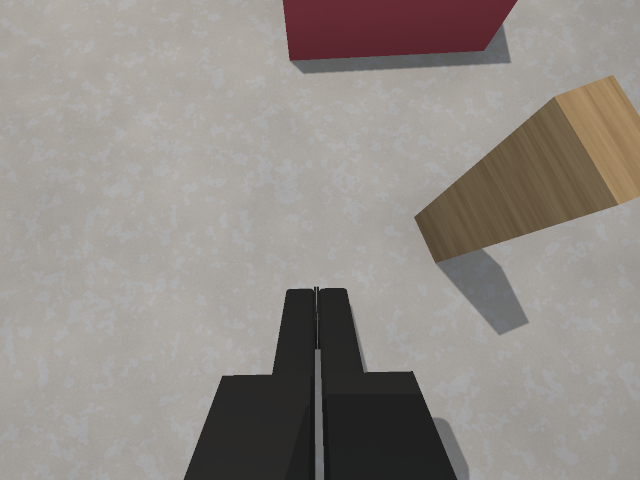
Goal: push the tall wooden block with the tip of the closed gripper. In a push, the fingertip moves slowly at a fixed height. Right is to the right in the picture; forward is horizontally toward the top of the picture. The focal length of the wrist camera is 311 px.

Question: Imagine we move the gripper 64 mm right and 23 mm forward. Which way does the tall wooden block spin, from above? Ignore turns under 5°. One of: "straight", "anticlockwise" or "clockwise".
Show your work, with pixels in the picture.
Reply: The push goes from (316, 299) to (464, 246).
In the picture, it goes mostly right.
The center of mass is at (488, 206). Projected to the push's height, it's at (450, 227).
The push's line passes below the center of mass.
Pushing right, below the center of mass, turns it counterclockwise.
Answer: anticlockwise
